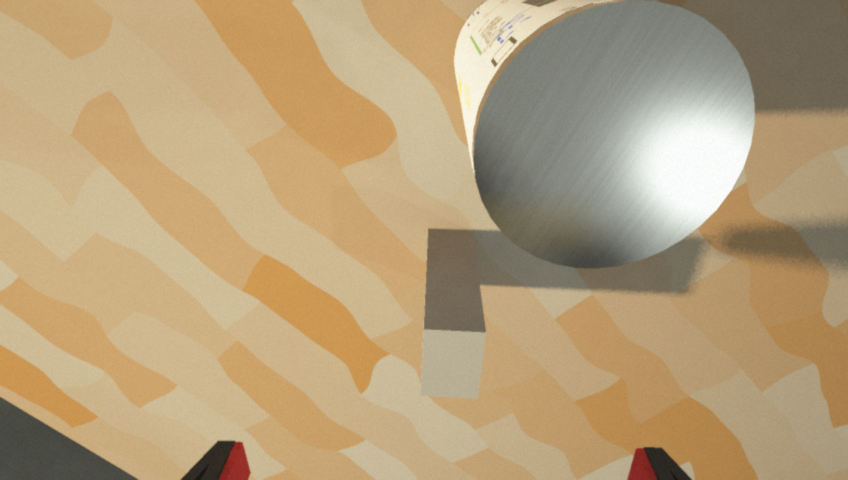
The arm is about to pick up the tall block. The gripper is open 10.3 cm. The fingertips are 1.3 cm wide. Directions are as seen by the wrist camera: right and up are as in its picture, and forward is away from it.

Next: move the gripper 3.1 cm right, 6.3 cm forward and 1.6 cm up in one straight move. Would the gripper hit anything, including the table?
No.

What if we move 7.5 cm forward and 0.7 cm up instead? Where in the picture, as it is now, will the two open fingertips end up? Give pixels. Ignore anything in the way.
[310, 362] and [555, 365]

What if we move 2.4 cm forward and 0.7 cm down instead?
[274, 444] and [598, 450]

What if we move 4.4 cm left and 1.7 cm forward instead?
[123, 432] and [460, 437]

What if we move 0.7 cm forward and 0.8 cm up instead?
[257, 417] and [619, 422]
